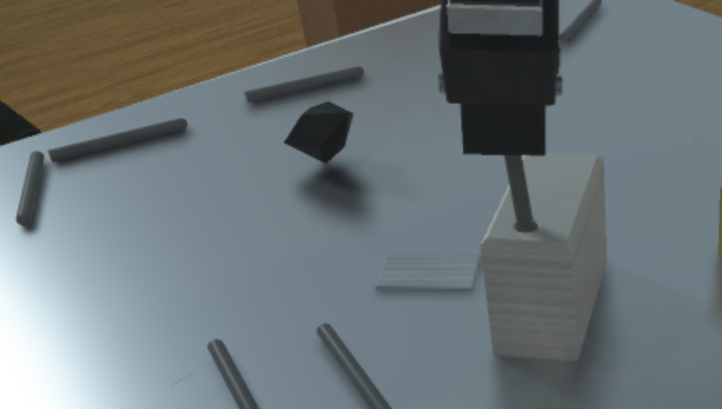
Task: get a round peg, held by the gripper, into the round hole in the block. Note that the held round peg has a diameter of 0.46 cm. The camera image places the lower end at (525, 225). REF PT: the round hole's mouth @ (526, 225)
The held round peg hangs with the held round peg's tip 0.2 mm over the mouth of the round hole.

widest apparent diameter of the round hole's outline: 23 px
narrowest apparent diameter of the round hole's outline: 12 px
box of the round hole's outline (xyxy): [515, 219, 538, 231]
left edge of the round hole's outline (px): (515, 226)
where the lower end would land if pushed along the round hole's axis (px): (525, 226)
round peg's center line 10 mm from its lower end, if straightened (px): (522, 193)

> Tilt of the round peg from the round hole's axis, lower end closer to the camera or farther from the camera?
closer

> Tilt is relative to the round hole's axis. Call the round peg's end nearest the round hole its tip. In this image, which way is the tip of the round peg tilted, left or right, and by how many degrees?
Right, 5 degrees

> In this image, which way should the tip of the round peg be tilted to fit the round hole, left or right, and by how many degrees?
Left, 5 degrees
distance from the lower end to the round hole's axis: 0.4 mm
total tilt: 7°
